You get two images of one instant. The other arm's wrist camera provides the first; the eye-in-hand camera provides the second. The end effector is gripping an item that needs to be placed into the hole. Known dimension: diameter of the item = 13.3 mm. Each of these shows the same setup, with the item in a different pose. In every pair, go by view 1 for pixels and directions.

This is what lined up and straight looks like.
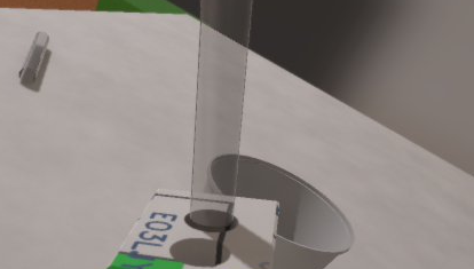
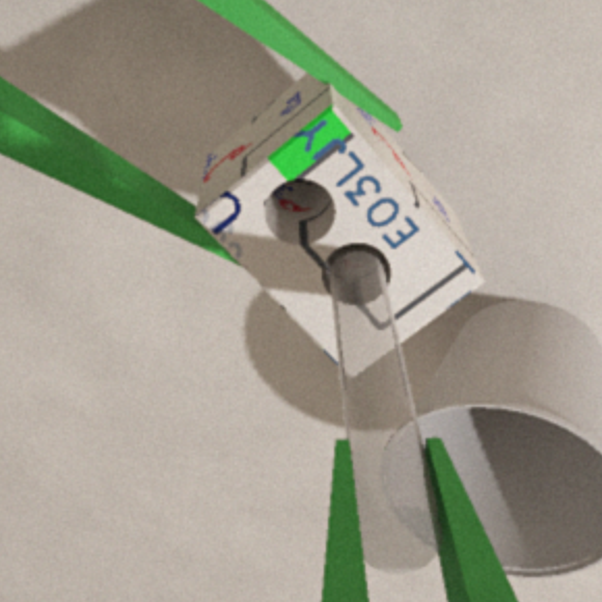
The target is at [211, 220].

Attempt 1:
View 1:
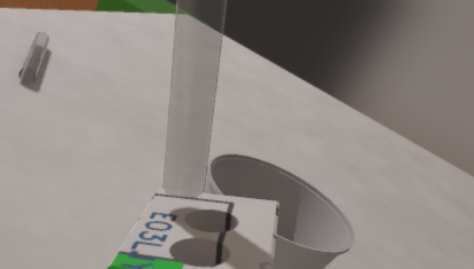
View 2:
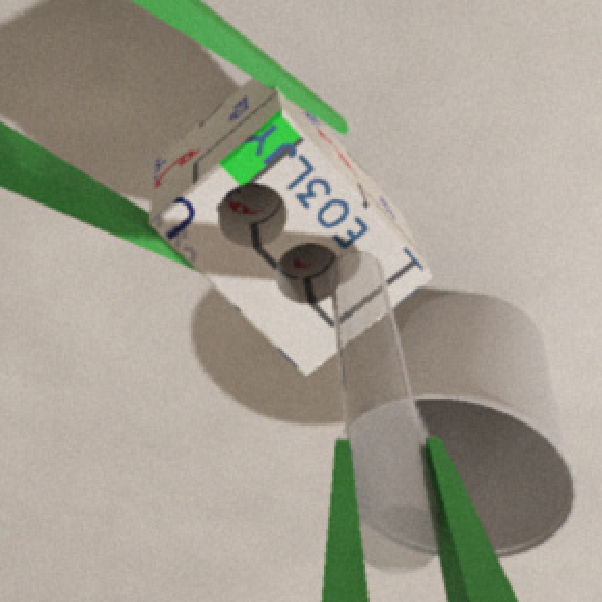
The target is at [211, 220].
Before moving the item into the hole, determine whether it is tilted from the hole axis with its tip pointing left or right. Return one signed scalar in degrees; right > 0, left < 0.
-3

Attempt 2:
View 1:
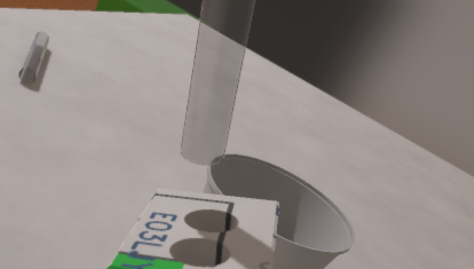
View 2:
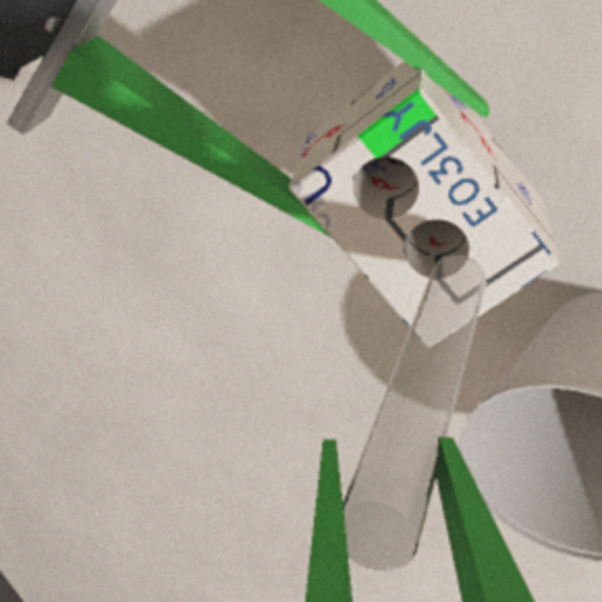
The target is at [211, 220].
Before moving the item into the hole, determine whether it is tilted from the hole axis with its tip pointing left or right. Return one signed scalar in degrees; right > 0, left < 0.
-6
